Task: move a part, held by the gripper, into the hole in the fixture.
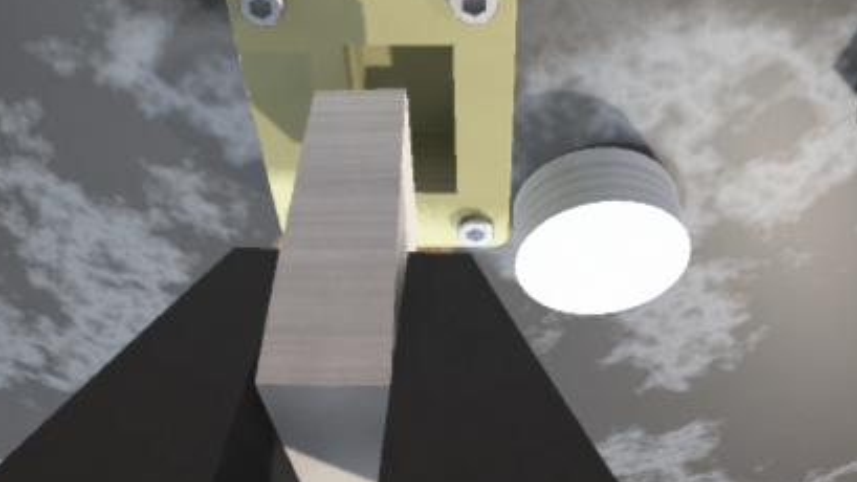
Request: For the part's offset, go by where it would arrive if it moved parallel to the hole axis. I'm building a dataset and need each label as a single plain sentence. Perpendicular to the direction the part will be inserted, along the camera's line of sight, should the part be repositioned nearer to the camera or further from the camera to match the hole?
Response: It should be repositioned nearer to the camera.

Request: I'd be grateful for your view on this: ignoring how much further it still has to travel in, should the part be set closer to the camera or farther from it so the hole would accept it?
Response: closer

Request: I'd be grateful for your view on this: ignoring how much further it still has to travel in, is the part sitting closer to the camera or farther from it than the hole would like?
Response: farther

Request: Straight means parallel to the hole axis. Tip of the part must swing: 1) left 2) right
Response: 2

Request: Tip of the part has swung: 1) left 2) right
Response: 1

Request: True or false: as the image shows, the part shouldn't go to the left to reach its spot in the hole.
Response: True

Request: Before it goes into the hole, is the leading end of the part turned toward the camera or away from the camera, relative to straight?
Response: away
